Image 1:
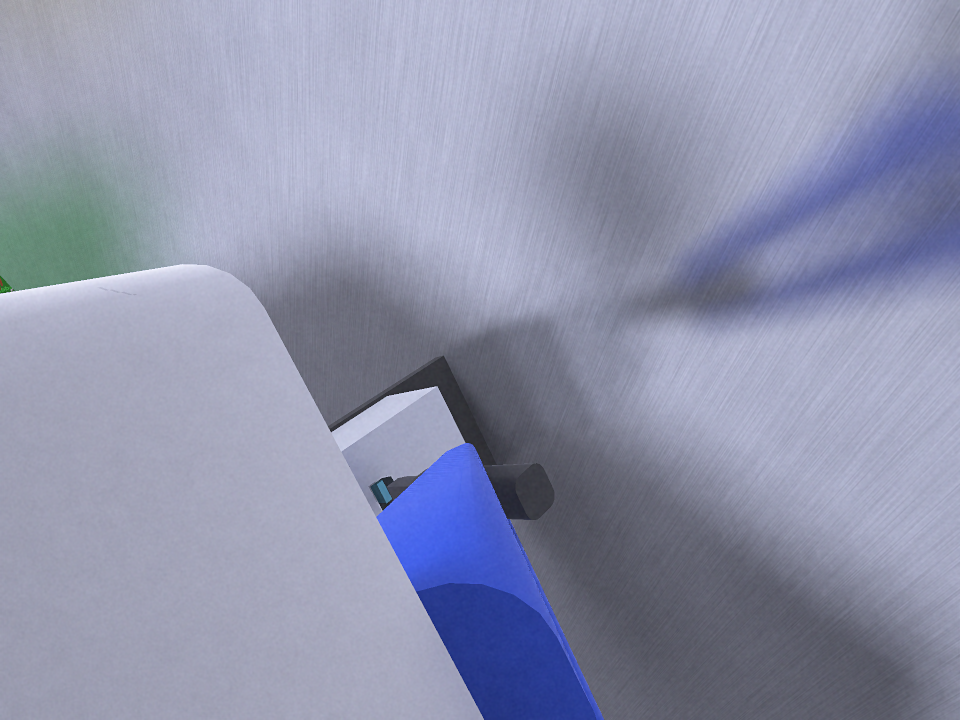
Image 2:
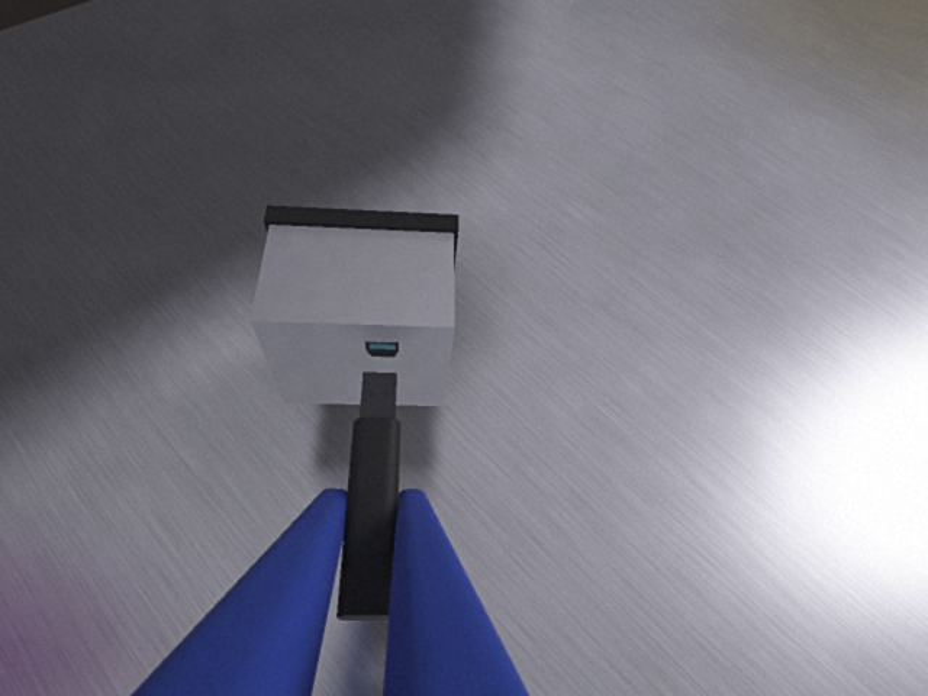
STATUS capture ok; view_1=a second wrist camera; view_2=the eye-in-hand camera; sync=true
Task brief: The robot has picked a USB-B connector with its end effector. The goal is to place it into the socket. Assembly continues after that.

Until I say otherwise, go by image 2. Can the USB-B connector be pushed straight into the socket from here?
Yes. It's lined up and straight, so slide it straight in.
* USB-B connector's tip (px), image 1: [401, 491]
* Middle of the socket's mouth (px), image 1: [386, 491]
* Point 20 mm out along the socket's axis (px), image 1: [426, 491]
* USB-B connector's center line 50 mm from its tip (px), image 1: [526, 491]
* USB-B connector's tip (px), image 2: [380, 378]
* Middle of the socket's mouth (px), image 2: [382, 349]
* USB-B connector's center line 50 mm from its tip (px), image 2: [366, 602]
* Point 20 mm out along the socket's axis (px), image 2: [377, 423]
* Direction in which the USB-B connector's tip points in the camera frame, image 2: [-0.02, -0.86, 0.50]
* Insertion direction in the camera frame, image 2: [-0.02, -0.86, 0.51]
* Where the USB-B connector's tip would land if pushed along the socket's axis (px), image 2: [382, 349]
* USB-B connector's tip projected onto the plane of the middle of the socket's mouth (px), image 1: [385, 491]

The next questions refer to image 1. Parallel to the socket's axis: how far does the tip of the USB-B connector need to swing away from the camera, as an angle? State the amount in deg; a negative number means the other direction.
0

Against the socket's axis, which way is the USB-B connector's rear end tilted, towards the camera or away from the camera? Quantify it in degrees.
0°
